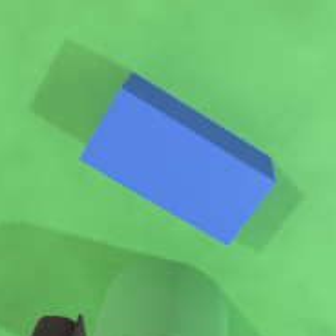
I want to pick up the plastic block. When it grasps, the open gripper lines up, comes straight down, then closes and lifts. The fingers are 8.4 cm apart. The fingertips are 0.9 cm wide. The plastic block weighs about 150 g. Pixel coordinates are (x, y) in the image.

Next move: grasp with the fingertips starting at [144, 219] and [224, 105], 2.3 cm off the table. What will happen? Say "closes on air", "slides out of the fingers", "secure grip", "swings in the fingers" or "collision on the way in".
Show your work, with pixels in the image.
Way in: clear.
The fingers overlap it by 1.4 cm from their tips.
Width at the pads: 4.6 cm
Once gripped, the pads press on it head-on.
Weight: about 150 g
Center of mass: [179, 158], 0.3 cm horizontally from the middle of where it's gripped
The pads can hold that.
Answer: secure grip
